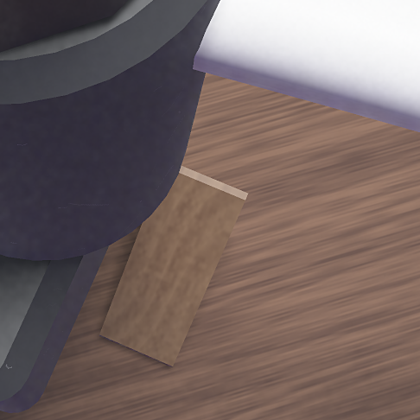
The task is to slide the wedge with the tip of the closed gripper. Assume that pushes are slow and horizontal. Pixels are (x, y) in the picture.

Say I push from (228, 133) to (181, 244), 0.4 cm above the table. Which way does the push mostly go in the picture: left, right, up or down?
down

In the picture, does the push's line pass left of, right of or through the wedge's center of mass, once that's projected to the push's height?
Through it

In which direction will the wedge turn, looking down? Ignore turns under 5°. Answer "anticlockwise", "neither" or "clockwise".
neither
